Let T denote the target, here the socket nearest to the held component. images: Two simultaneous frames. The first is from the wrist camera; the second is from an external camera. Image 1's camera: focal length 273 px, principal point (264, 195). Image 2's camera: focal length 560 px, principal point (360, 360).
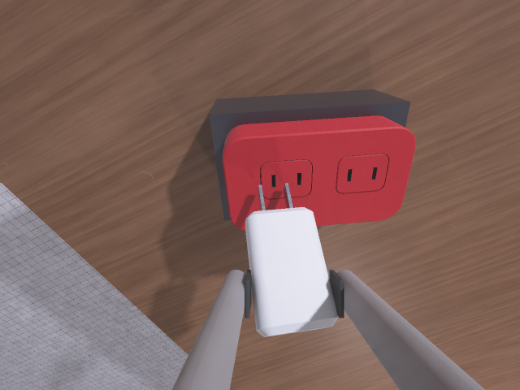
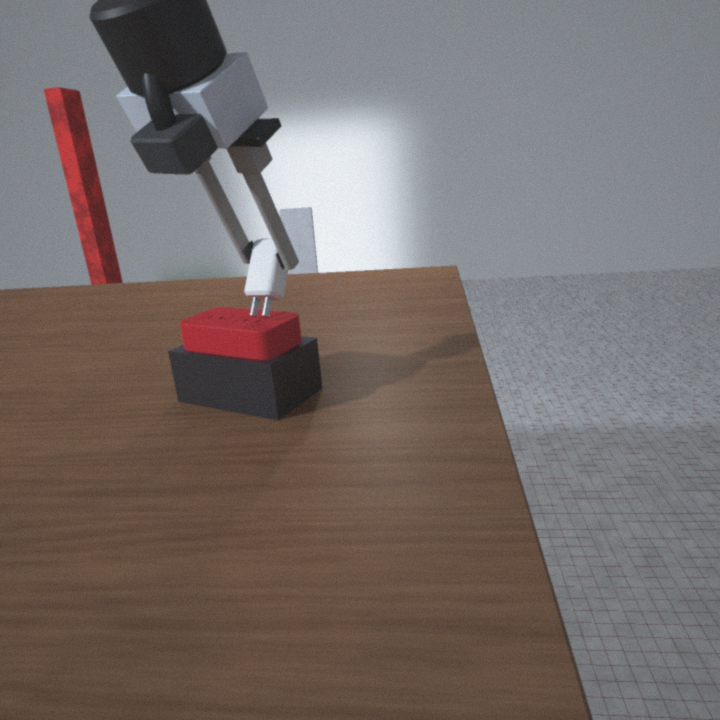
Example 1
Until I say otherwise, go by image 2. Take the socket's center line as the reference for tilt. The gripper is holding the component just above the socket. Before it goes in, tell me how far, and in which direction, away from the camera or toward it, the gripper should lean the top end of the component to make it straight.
28 degrees, toward the camera
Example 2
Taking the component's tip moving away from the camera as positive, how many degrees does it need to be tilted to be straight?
28°
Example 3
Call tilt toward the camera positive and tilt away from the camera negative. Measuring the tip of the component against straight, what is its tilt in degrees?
+28°
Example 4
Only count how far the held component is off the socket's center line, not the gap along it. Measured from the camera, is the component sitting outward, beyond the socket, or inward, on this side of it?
Inward
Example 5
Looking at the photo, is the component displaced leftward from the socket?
No
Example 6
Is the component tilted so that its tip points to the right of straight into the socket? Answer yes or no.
no
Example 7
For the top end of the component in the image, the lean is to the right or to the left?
right
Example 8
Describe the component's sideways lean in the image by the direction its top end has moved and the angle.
Right, 18°
